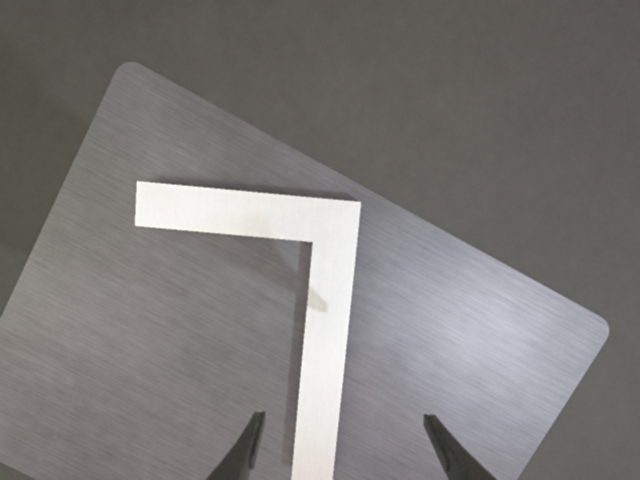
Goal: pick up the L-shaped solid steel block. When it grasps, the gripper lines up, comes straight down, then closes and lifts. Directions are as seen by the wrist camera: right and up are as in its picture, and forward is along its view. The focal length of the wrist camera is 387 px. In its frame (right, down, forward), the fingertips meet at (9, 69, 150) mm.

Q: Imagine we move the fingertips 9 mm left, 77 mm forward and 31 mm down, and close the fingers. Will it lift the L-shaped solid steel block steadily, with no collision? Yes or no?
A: No

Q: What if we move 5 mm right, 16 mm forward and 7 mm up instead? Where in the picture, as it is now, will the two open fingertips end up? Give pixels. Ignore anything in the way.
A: (283, 382) and (425, 384)

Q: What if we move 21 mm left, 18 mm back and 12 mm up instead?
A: (197, 405) and (375, 408)

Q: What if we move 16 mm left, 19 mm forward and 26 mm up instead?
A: (236, 337) and (375, 339)

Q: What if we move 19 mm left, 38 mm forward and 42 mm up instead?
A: (237, 294) and (362, 296)

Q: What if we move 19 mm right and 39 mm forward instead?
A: (315, 380) and (440, 382)

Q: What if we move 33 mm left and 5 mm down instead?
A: (179, 430) and (336, 433)

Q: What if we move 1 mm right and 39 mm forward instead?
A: (278, 380) and (403, 382)
